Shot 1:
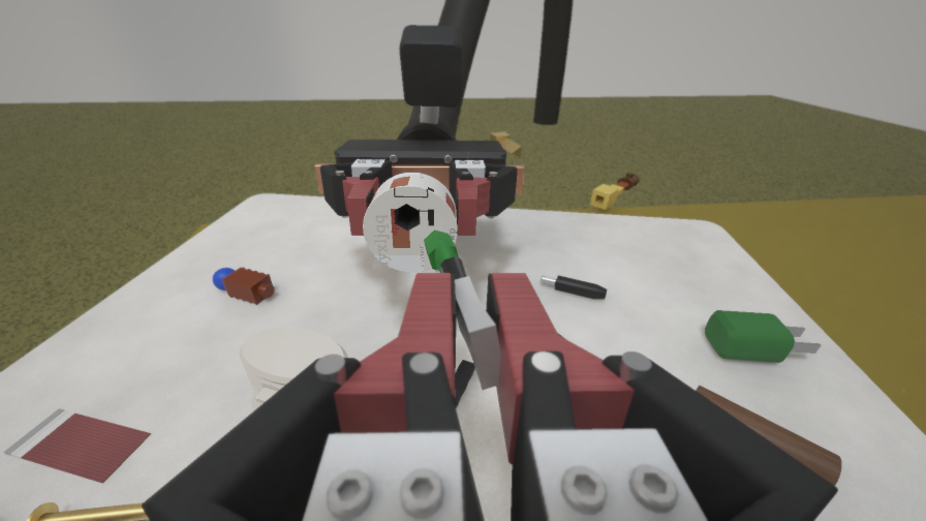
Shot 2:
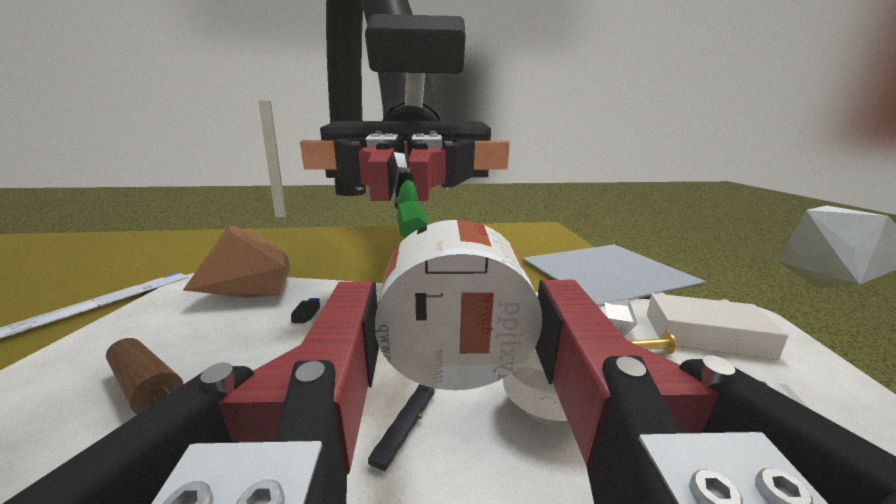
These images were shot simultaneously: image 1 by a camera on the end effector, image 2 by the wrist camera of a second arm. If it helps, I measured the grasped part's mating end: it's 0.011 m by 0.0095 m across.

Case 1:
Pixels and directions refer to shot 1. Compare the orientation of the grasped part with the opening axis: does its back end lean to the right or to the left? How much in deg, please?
Right, 9°
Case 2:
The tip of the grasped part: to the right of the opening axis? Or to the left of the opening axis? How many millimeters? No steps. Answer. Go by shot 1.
Right, 13.5 mm
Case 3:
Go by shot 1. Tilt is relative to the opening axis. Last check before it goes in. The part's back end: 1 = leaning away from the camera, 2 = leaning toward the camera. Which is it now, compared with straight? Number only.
2
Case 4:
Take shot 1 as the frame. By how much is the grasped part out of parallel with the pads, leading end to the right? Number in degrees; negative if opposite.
-9
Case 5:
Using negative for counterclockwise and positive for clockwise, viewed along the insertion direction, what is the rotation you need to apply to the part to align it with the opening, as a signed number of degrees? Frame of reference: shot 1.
+12°
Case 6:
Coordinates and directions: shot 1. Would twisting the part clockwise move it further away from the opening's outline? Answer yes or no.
No
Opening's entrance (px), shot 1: (407, 217)
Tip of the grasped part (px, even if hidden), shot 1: (437, 242)
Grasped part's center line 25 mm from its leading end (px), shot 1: (449, 269)
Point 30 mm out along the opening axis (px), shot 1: (399, 247)
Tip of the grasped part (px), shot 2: (415, 230)
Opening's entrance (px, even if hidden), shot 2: (458, 264)
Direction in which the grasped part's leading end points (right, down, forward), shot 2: [0.20, 0.50, -0.84]
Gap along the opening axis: 26.1 mm
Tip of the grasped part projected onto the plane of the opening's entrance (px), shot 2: (411, 264)
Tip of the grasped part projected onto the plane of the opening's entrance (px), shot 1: (438, 217)
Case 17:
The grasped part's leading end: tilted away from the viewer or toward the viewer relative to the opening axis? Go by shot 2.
Away
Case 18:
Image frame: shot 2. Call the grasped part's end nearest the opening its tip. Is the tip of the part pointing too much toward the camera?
No
